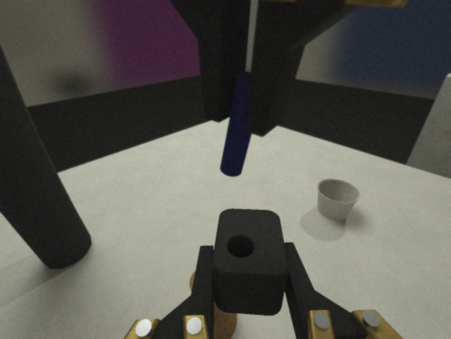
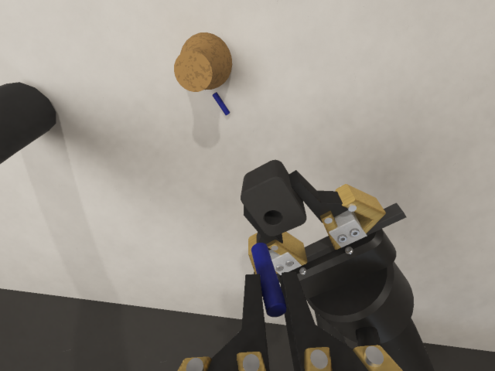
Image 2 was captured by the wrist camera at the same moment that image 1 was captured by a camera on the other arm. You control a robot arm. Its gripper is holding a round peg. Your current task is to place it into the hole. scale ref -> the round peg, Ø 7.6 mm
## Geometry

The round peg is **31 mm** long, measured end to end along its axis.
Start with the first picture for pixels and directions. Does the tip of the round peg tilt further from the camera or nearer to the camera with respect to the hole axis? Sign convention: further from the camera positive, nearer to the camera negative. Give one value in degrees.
7.1
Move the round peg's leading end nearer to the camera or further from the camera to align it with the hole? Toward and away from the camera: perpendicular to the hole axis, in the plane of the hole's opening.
Nearer
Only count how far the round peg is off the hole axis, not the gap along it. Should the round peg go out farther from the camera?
No
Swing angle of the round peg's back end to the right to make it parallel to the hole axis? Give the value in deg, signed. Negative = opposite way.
-10.8
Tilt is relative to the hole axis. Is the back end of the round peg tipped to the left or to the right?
right
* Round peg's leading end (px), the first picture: (230, 170)
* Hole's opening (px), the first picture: (240, 245)
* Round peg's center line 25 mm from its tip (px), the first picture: (246, 99)
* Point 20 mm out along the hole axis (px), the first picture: (241, 202)
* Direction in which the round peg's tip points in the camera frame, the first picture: [-0.17, 0.79, 0.59]
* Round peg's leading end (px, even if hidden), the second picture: (259, 248)
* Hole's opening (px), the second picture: (273, 218)
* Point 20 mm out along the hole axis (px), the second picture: (274, 243)
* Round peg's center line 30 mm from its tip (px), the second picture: (276, 307)
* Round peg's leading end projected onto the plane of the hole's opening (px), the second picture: (260, 212)
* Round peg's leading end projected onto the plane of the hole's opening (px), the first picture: (230, 231)
